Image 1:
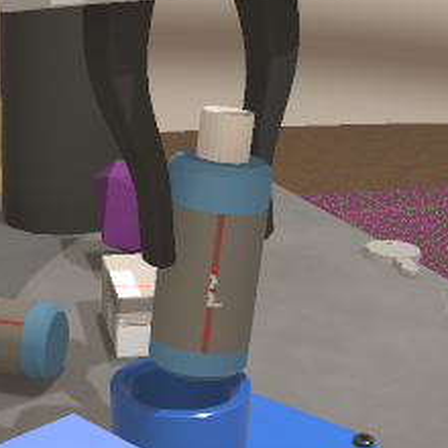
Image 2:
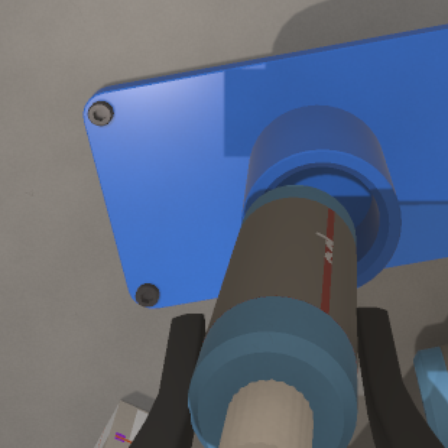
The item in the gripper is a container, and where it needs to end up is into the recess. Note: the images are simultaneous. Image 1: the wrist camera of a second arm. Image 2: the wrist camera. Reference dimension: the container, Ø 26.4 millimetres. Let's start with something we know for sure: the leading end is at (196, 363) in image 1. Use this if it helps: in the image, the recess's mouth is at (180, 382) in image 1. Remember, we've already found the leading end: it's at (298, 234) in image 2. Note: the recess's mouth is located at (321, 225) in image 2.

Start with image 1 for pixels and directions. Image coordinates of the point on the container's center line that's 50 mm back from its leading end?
(219, 180)
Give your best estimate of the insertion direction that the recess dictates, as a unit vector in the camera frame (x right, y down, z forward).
[-0.06, 0.90, 0.44]
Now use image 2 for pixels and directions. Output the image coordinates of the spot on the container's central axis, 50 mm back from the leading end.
(274, 389)
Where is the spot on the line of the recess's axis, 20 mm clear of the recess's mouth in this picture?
(325, 274)
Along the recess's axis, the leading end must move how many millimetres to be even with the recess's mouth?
4.0 mm
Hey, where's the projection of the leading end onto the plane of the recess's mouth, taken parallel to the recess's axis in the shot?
(298, 226)
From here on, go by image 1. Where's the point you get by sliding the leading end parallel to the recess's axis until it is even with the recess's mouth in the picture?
(196, 377)
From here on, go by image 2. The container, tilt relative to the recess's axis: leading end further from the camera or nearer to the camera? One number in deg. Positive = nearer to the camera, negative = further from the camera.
-1.3
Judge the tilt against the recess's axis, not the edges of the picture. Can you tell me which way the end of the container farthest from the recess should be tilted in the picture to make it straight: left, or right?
Right
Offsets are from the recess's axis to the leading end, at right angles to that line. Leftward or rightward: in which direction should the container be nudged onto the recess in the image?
Rightward
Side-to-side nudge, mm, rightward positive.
5.4 mm
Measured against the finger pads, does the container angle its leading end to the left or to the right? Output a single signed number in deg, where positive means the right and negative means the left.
6.6
